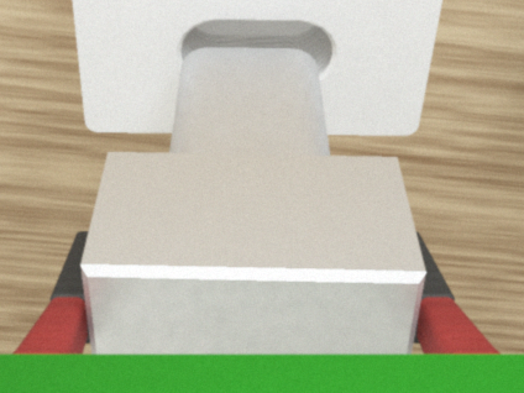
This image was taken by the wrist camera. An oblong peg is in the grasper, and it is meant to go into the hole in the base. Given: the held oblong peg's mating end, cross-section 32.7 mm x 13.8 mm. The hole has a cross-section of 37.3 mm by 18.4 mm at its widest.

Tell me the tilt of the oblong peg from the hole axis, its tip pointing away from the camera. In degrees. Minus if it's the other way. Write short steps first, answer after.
If it were straight, the oblong peg would be seen about 36° from end-on
It's seen about 33° from end-on
Its tail end leans 36 - 33 = 3° closer to the camera, so its tip points farther from the camera
Answer: 3
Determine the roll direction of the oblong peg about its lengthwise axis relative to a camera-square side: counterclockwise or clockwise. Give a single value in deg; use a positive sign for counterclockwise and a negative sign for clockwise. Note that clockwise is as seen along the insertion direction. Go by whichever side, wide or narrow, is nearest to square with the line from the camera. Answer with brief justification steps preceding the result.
Across its tip, its midline runs from x=181, y=71 to x=317, y=74
Square to the camera, that would run from x=181, y=72 to x=317, y=73
So it's rolled about 1° clockwise
Answer: -1
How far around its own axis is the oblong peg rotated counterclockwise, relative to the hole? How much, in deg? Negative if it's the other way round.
1
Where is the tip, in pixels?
x=249, y=72
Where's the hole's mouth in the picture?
x=256, y=54
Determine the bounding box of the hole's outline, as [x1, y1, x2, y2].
[181, 22, 332, 85]
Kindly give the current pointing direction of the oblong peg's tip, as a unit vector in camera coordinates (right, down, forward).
[0.03, -0.51, 0.86]
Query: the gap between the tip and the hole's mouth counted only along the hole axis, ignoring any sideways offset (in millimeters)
7.6
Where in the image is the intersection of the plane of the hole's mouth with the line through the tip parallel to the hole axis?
x=248, y=54
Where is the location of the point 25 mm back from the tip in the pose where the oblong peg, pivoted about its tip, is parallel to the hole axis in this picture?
x=252, y=142
